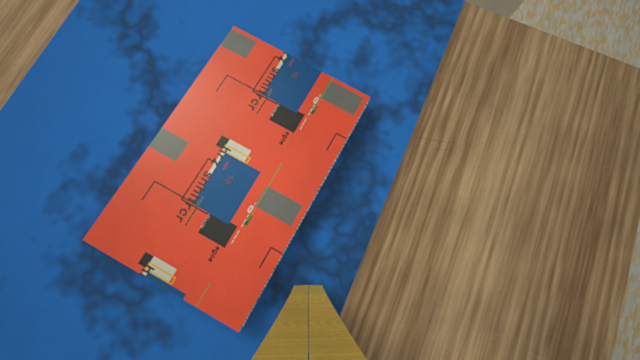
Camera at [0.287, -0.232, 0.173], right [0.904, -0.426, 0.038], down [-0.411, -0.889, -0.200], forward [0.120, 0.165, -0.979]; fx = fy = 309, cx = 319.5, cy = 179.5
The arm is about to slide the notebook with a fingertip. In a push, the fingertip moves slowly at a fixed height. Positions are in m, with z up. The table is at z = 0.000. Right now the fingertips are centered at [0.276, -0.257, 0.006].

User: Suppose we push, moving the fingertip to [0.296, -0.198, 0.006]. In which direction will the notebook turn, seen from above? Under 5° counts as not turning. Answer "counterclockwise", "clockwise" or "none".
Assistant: counterclockwise

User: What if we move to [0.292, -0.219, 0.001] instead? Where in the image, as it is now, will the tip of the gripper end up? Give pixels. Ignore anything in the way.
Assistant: [306, 217]

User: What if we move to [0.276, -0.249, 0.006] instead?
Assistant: [301, 284]

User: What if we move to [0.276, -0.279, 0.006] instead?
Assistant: [326, 341]
